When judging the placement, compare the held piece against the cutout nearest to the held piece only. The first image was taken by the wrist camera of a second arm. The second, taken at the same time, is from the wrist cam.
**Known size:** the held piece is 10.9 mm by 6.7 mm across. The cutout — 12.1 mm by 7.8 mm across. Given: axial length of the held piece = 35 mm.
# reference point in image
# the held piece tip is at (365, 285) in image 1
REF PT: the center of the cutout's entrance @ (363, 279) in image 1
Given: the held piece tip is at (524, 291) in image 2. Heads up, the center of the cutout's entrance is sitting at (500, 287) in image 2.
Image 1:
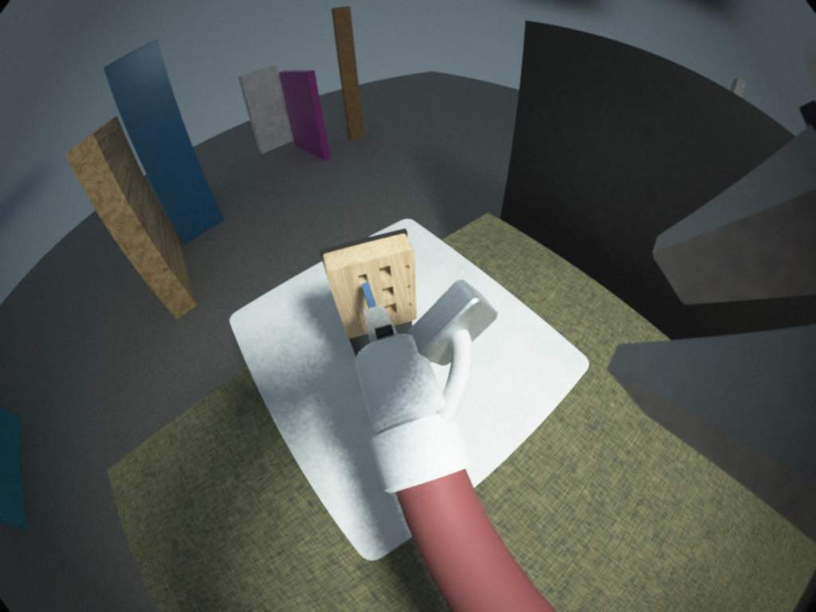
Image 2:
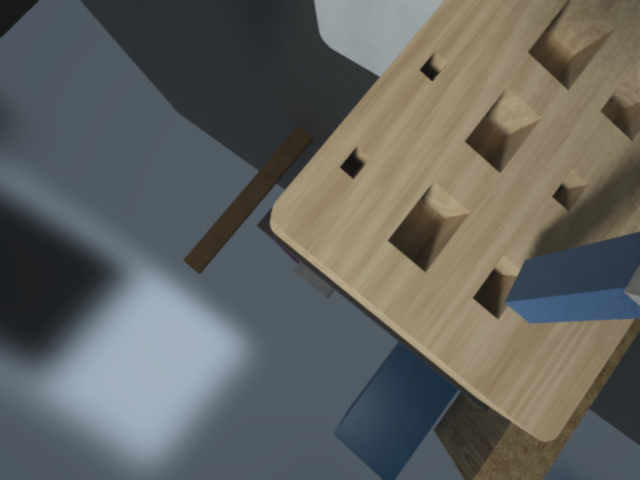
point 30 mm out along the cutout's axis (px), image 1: (371, 303)
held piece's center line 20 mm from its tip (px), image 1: (371, 304)
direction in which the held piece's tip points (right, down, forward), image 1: [-0.33, -0.86, 0.38]
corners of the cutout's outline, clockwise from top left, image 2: (503, 255), (528, 277), (498, 319), (472, 298)
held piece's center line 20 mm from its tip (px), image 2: (627, 275)
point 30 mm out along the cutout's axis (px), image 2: (630, 306)
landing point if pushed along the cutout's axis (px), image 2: (500, 287)
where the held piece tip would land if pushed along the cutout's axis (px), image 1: (363, 279)

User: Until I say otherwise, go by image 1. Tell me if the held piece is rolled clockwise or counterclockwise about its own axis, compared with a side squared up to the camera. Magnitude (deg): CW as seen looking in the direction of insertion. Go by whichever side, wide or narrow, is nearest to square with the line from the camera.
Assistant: Unclear from this view: somewhere between 14° clockwise and 14° counterclockwise. I'd look again from closer, or from another side.

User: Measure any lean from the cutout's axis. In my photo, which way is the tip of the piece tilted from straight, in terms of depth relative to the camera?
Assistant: Toward the camera

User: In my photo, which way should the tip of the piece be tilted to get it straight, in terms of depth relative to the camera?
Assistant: Away from the camera
